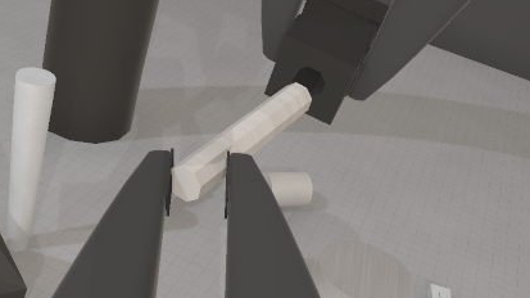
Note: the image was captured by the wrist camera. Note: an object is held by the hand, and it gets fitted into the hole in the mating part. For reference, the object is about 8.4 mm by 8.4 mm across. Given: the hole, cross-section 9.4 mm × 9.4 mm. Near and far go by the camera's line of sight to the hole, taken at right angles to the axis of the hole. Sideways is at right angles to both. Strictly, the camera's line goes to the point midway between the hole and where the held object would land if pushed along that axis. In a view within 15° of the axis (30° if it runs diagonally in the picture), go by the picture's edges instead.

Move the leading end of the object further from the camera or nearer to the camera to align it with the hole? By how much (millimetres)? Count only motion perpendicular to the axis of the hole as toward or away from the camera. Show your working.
Tip at (297, 97), hole at (308, 81)
Gap along the axis ≈ 12.1 mm
Pushed straight in, it lands at (310, 76)
Its miss has a component of 5.5 px nearer to the camera
Scale that way ≈ 2.84 px/mm
Offset = 5.5 / 2.84 = 1.9 mm
Answer: 1.9 mm further

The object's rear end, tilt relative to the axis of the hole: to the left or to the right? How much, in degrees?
12° left

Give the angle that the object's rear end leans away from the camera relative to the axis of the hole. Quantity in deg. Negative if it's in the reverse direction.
-5

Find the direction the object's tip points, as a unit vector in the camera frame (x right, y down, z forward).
[0.53, -0.42, 0.74]

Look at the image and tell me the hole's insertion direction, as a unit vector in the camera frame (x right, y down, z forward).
[0.39, -0.59, 0.71]

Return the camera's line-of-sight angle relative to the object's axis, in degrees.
34

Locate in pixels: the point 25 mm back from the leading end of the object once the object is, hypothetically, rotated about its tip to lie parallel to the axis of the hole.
(266, 148)

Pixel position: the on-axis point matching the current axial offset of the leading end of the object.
(295, 103)
